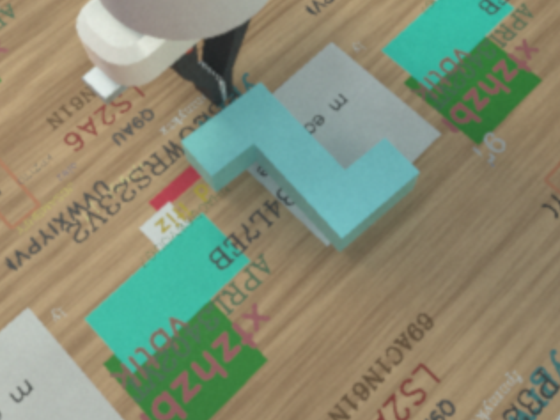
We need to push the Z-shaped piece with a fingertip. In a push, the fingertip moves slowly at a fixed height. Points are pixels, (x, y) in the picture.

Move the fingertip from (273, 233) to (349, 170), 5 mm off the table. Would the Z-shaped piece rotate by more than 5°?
Yes.
